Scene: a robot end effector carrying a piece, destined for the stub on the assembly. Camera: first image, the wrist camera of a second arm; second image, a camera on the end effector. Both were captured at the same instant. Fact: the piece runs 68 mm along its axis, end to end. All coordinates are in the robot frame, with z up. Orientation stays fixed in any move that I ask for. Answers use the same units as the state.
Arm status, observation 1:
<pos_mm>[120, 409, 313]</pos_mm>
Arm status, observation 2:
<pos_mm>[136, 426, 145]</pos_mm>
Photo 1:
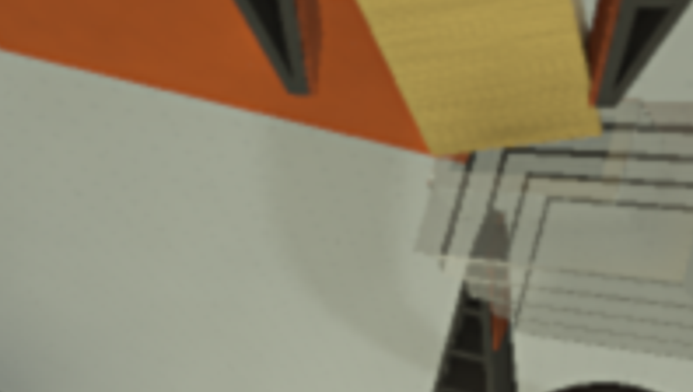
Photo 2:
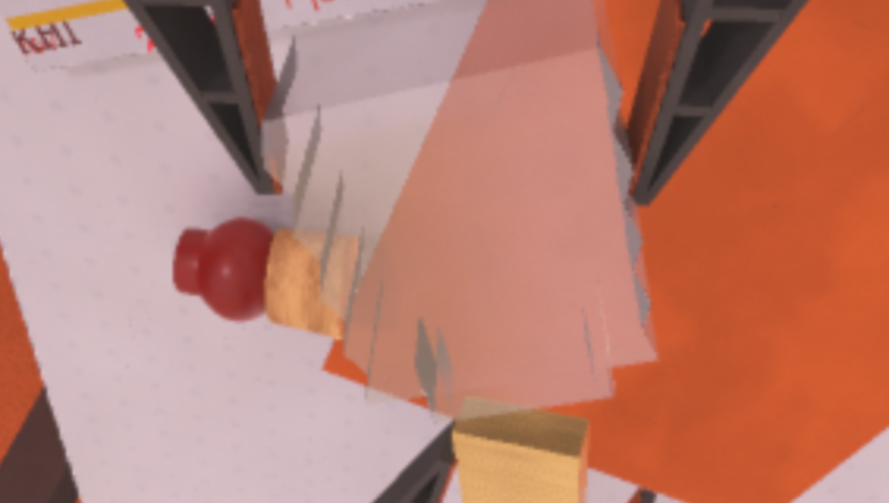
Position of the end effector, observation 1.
[120, 409, 313]

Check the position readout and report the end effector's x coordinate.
136
